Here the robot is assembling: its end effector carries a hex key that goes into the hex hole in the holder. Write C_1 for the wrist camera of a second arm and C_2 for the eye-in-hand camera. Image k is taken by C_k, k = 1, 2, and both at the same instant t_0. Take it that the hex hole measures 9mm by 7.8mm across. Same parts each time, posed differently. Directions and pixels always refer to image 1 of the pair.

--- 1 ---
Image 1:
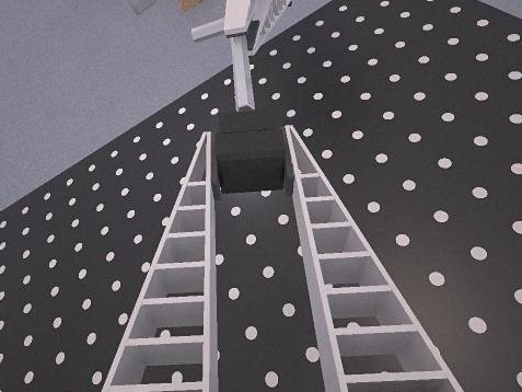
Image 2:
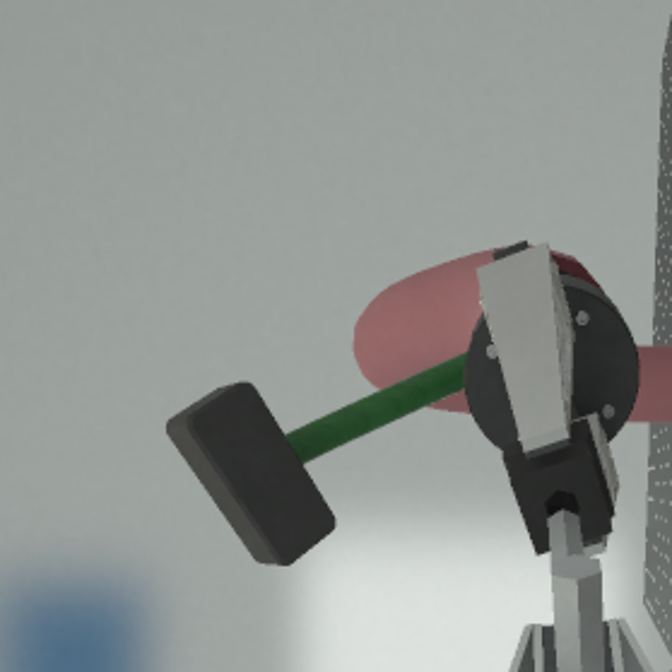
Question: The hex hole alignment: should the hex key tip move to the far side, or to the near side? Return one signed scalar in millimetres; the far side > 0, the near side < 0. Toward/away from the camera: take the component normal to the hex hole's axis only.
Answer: 0.0
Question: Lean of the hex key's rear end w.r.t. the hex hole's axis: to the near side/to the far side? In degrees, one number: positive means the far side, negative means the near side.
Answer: 0
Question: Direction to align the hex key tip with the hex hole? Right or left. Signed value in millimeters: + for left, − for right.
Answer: 0.1
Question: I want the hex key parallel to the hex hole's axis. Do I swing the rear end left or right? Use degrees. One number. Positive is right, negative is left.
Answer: 0
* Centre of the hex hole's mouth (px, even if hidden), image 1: [247, 129]
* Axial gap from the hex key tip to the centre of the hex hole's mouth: 10.7 mm

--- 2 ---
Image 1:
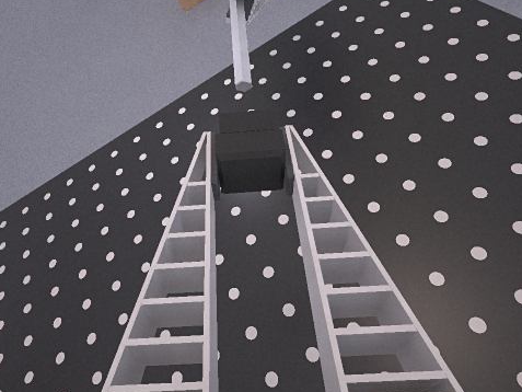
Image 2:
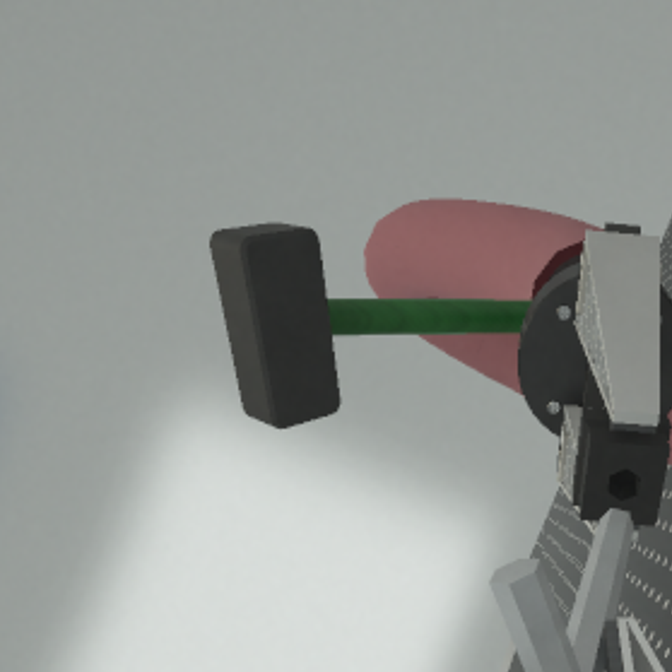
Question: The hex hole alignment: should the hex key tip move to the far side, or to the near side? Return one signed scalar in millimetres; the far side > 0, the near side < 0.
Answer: 3.4
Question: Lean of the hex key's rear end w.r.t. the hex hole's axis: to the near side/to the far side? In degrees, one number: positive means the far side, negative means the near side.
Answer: -10
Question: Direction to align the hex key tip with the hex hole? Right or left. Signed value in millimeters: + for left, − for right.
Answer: 0.3
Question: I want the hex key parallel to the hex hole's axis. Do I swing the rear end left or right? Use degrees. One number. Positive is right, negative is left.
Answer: -1
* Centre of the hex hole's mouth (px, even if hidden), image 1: [247, 129]
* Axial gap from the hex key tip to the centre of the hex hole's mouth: 23.3 mm
